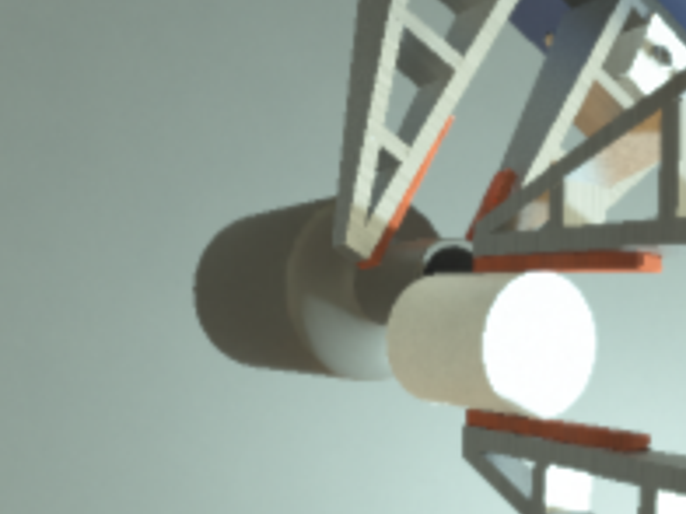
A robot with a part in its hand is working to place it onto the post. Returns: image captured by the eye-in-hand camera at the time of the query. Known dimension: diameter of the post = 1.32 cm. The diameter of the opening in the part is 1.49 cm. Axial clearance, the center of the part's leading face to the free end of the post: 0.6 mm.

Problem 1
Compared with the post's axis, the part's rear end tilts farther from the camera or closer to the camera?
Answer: Farther
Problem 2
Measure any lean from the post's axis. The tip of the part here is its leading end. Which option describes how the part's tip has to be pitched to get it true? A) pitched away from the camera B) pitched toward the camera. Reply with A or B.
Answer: A
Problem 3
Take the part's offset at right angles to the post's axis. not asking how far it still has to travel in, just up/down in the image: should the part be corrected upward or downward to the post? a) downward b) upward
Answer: b
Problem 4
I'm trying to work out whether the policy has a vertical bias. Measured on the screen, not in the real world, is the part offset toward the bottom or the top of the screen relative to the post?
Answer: Bottom
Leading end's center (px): (438, 339)
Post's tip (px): (454, 283)
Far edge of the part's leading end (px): (489, 338)
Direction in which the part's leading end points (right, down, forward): [-0.56, -0.17, 0.81]
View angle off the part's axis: 36°
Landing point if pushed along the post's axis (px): (436, 339)
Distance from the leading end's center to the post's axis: 8.4 mm
